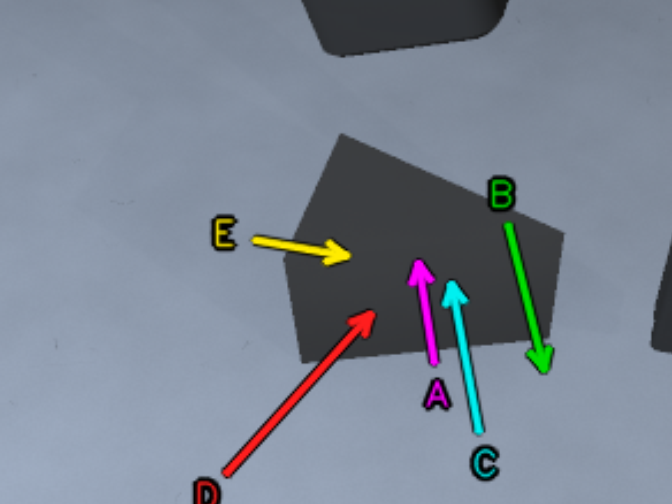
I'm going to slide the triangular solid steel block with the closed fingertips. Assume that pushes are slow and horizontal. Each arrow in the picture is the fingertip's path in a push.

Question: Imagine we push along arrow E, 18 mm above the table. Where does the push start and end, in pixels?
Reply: From [255, 240] to [345, 255]

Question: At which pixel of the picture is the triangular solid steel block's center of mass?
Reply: [397, 261]

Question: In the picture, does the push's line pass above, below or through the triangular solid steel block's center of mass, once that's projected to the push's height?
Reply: Through it

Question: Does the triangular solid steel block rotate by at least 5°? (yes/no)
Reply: no
